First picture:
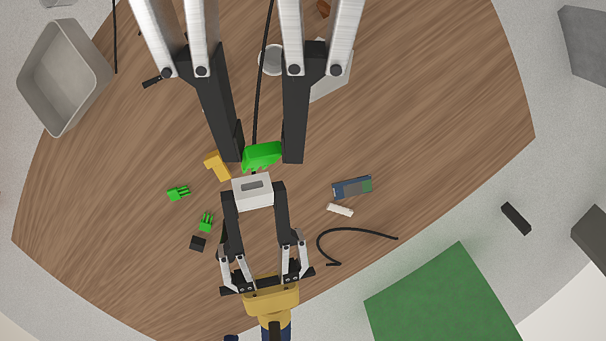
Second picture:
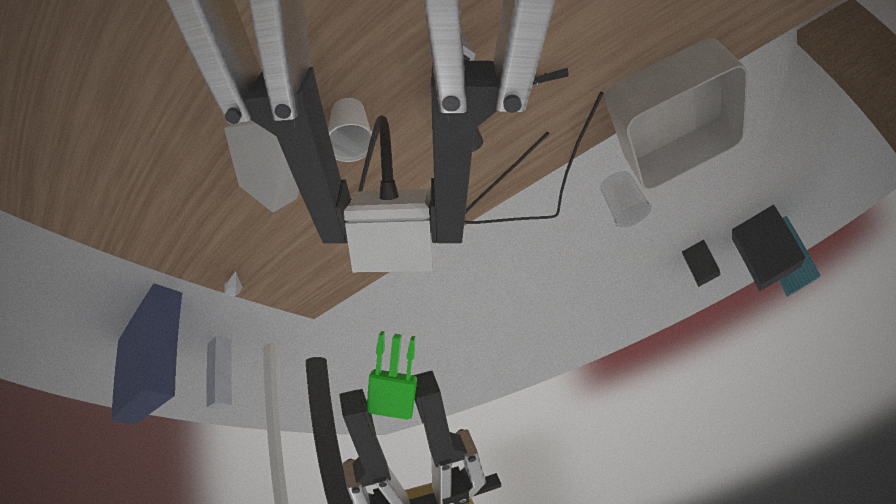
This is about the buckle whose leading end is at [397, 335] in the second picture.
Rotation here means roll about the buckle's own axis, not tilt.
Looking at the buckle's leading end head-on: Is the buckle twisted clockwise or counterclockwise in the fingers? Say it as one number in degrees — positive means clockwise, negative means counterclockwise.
17

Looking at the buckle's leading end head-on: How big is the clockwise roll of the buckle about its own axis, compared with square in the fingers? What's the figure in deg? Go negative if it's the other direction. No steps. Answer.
17

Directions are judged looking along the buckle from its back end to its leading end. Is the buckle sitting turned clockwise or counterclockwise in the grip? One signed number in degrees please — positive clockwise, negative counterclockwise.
-17
